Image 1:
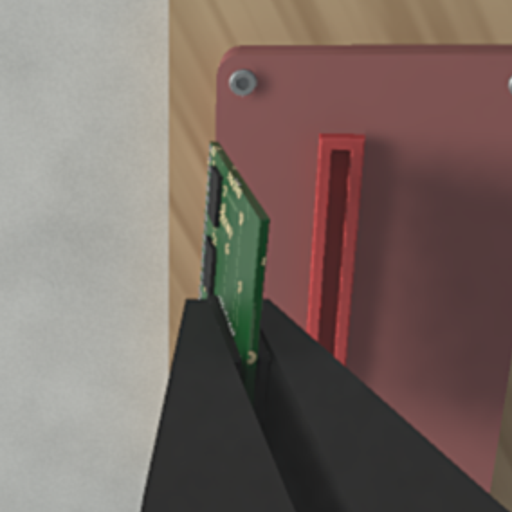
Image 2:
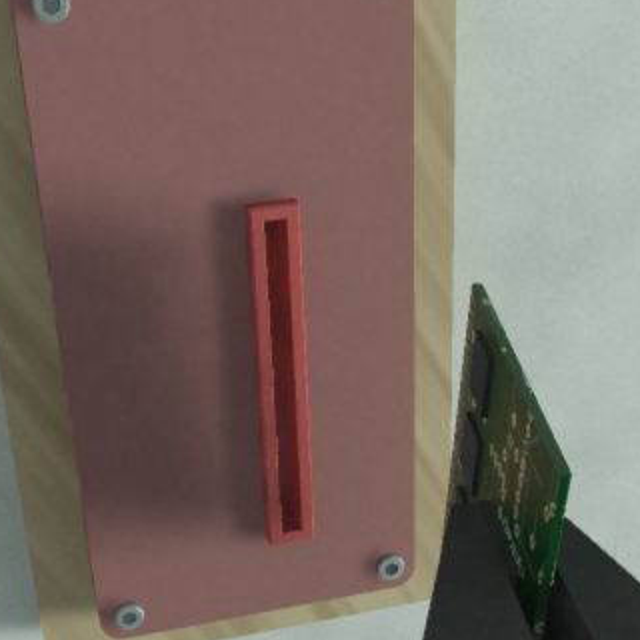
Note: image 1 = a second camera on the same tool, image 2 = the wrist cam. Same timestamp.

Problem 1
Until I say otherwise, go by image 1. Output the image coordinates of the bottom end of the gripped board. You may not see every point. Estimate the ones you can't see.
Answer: (204, 277)
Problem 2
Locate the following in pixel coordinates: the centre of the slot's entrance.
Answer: (331, 280)
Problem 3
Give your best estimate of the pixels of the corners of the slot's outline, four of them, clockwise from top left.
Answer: (331, 150), (351, 150), (331, 397), (314, 395)
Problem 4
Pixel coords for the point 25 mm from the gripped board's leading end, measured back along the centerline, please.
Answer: (221, 325)
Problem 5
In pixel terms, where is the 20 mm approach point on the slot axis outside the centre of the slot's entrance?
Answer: (333, 325)
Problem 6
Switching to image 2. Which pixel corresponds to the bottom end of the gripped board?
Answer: (458, 437)
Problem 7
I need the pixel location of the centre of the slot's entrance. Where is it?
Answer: (284, 385)
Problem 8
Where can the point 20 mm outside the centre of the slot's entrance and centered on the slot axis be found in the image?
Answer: (317, 432)
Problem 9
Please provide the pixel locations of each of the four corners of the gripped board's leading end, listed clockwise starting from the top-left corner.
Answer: (471, 287), (481, 287), (447, 567), (438, 567)
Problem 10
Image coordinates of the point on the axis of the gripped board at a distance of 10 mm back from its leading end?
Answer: (469, 471)
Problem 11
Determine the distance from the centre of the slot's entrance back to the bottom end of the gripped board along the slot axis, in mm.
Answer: 16.5 mm
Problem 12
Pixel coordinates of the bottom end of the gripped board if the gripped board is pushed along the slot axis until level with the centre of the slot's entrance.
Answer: (421, 399)
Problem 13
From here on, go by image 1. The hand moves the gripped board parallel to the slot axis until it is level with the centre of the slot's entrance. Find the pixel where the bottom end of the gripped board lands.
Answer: (211, 243)
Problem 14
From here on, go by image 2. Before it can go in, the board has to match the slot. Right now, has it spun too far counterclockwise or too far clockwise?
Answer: clockwise
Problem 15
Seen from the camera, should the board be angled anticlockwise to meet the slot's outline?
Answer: Yes
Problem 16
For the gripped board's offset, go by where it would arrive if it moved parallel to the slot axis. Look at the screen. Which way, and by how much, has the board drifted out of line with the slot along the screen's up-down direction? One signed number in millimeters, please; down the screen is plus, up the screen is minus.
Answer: +5.0 mm
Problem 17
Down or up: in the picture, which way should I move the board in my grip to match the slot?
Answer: up
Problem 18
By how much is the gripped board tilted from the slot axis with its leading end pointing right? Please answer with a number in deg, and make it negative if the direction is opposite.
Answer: 12
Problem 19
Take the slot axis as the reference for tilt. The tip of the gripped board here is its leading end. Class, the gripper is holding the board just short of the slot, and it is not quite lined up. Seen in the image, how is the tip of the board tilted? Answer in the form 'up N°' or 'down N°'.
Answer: up 7°
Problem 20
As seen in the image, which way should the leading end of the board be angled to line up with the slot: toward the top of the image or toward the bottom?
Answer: bottom
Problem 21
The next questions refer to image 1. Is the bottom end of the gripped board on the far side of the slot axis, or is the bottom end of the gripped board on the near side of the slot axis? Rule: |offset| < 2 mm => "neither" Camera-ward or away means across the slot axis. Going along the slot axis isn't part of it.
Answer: near side
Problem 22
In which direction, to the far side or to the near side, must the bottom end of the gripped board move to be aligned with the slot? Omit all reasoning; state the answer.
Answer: far side
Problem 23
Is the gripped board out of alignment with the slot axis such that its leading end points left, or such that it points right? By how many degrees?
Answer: left, 12°
